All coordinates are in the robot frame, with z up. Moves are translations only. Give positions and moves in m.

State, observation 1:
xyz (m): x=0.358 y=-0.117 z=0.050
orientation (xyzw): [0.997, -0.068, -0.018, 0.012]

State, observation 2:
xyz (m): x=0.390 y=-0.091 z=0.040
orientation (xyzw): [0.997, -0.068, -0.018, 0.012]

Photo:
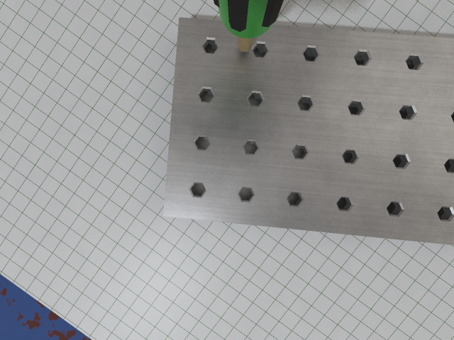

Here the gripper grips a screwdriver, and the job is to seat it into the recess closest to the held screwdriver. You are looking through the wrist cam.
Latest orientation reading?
[0.997, -0.068, -0.018, 0.012]
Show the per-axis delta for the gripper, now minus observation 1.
x=0.032 y=0.026 z=-0.010
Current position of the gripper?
x=0.390 y=-0.091 z=0.040
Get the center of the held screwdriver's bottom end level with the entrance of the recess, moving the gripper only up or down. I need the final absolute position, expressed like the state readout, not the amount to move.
x=0.390 y=-0.091 z=0.036
